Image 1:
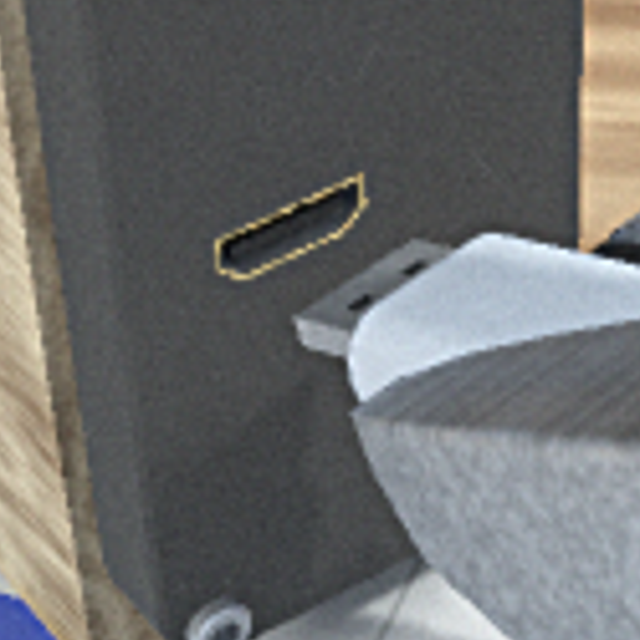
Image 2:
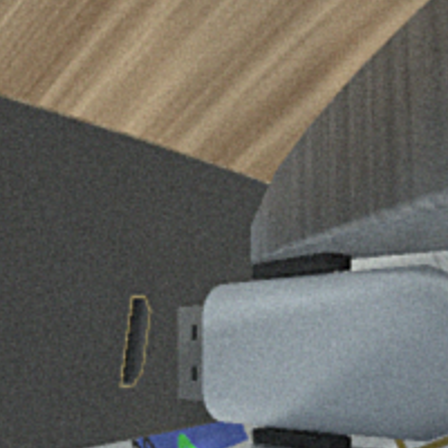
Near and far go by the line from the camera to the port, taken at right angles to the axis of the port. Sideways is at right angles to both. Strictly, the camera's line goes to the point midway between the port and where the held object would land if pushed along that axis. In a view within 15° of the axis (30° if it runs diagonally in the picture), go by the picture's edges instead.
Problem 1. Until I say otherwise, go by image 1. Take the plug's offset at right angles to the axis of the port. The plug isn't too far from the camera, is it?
Yes, it is.

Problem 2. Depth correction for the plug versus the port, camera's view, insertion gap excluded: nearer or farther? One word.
nearer

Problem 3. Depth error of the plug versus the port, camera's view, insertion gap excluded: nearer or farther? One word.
farther

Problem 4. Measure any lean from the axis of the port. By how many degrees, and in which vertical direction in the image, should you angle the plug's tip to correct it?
19° up

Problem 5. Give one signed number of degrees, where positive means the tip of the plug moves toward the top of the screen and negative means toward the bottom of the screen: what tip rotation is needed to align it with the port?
19

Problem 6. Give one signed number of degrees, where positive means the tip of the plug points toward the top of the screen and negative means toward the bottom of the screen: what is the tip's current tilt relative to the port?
-19
